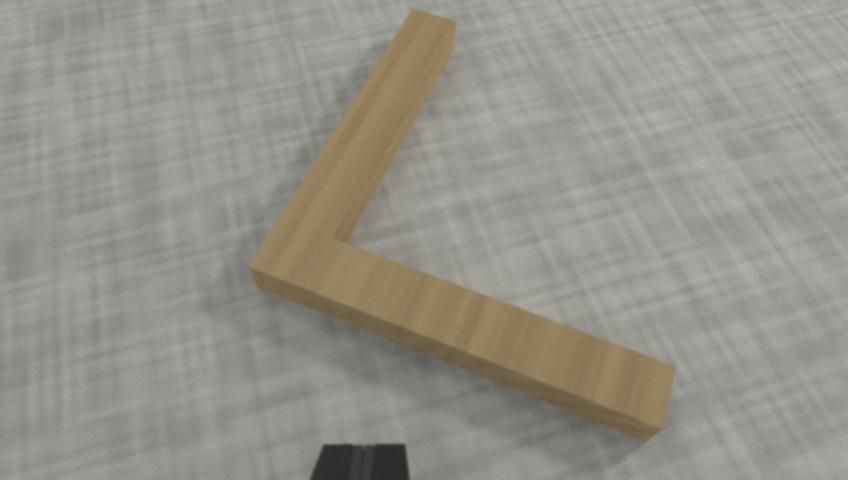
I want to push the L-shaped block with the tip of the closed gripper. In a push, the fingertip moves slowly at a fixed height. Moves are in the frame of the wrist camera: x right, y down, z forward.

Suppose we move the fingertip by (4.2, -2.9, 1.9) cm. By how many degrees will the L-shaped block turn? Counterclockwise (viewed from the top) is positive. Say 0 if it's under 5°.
15

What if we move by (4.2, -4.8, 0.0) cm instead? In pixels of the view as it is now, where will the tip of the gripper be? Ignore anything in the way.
(542, 265)
